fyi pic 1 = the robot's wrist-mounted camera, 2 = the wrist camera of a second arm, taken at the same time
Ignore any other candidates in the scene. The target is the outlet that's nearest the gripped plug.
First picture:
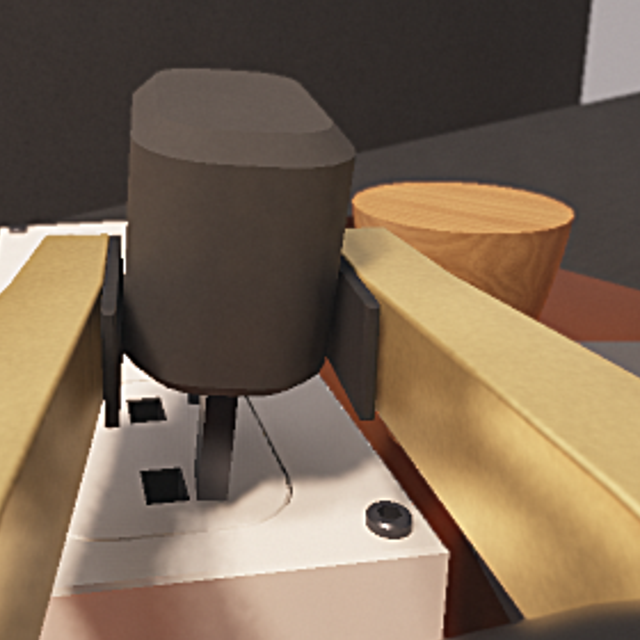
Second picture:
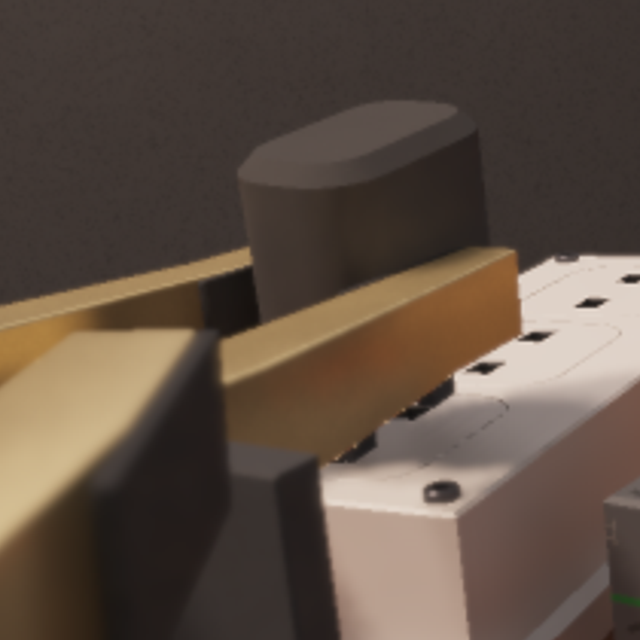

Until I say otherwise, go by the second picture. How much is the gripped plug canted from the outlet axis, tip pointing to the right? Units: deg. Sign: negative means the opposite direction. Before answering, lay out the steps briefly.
Tip at [397, 426]
50 mm back along its center line: [359, 138]
If it were straight, that would be at [363, 130]
The difference has a component of 5.0 px to the left
At about 6.38 px/mm, that's 5.0 / 6.38 = 0.8 mm
Its rear end leans asin(0.8 / 50) = 1° that way, so its tip points to the right
Final answer: 1

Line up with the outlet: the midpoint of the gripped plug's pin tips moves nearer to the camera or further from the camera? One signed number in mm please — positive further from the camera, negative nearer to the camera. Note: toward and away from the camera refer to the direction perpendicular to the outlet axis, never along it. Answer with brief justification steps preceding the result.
The second picture: tip at [397, 426], outlet at [378, 431]
The first picture: tip at [204, 437], outlet at [154, 444]
Let g be the gap along the axis, d the offset away from the second picture's camera, and s the offset to the right in the second picture
s ≈ 3.4 mm
In the second picture it looks 0.4 mm out along the axis: 0.95 g + 0.31 d = 0.4
In the first picture it looks 7.4 mm across the axis (right is positive): -0.66 d + 0.75 s = 7.4
Solving: g = 2.8 mm, d = -7.3 mm
Final answer: 7.3

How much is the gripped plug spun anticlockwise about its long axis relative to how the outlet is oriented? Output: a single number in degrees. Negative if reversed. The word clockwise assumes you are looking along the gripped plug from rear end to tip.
-6

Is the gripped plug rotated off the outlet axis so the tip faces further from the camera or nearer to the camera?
Further

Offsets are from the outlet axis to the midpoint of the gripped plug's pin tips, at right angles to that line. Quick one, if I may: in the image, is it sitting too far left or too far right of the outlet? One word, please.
right

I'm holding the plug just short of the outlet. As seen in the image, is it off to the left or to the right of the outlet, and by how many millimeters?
To the right, 3.4 mm
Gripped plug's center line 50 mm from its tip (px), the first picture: [234, 106]
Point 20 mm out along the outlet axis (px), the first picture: [151, 321]
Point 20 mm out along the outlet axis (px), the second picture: [364, 319]
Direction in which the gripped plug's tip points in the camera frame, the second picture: [0.08, 0.93, 0.35]
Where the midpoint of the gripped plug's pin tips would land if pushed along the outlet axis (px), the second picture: [399, 442]
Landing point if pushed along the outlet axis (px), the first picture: [204, 454]

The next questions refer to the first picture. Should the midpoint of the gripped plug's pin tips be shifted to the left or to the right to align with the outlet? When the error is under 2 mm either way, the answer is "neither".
Left

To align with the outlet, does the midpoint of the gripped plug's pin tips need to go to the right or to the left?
Left
